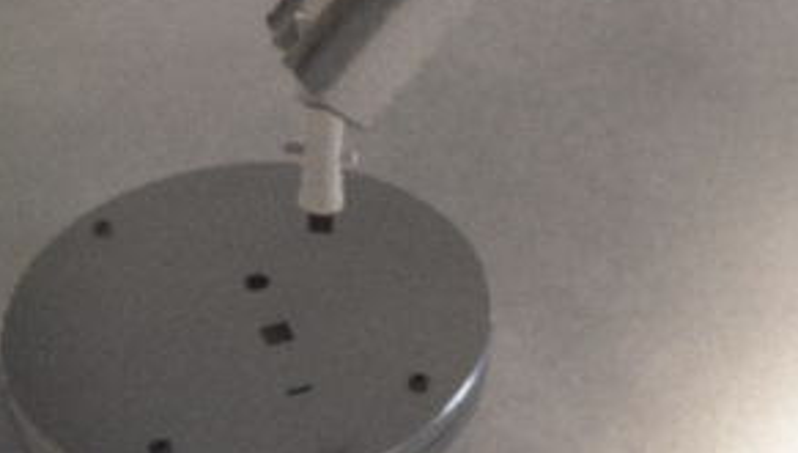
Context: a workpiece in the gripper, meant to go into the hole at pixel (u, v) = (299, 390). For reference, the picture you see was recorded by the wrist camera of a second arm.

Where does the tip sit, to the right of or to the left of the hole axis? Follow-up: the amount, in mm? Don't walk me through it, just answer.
Right, 5.9 mm

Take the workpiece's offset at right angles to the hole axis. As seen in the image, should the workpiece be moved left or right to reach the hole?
Left

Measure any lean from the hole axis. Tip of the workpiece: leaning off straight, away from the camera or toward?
Toward

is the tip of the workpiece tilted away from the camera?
no

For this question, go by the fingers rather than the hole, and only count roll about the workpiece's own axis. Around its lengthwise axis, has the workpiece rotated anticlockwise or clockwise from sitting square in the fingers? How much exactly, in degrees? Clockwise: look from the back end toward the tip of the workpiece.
Unclear from this view: probably between 44 degrees clockwise and 8 degrees clockwise. I'd look again from closer, or from another side.

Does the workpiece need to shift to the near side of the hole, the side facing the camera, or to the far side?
near

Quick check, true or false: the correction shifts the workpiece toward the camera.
True

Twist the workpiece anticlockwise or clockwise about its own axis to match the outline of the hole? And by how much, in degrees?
Unclear from this view: somewhere between 16 degrees anticlockwise and 53 degrees anticlockwise. I'd look again from closer, or from another side.

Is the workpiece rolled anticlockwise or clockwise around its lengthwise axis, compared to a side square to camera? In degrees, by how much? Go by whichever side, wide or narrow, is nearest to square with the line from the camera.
Unclear from this view: somewhere between 34 degrees clockwise and 3 degrees anticlockwise. A closer look or another angle would help.

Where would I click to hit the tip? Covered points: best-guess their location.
[320, 232]

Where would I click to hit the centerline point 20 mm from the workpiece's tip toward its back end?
[322, 125]

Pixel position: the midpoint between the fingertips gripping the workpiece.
[313, 76]

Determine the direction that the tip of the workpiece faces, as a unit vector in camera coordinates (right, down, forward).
[-0.07, 0.80, 0.60]

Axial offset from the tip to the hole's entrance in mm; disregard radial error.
28.2 mm

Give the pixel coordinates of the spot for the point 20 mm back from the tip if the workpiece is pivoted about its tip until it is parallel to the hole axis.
[313, 131]

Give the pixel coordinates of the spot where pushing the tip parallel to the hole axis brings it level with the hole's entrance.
[328, 352]

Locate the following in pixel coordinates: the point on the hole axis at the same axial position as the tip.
[287, 269]
